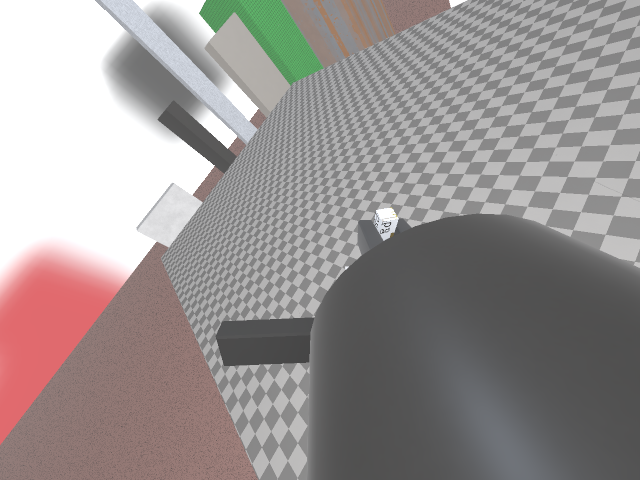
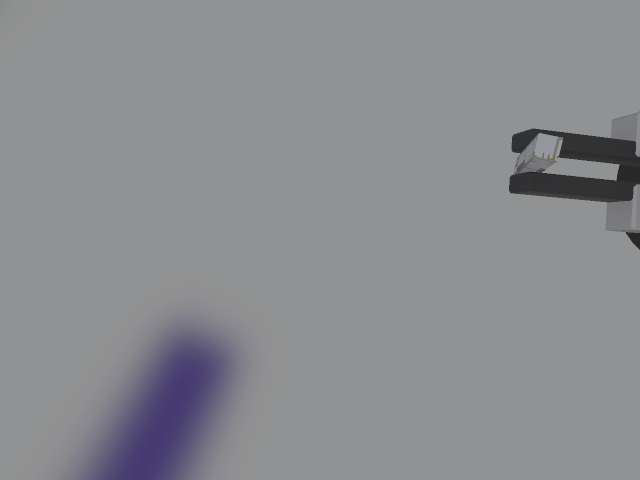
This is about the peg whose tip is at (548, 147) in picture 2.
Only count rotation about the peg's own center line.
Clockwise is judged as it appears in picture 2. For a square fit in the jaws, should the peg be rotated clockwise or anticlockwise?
anticlockwise
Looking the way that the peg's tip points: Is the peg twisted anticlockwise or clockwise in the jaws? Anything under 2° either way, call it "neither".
anticlockwise
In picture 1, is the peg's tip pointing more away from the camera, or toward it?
away
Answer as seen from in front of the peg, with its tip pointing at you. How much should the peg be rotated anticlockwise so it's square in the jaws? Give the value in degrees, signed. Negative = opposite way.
10.4
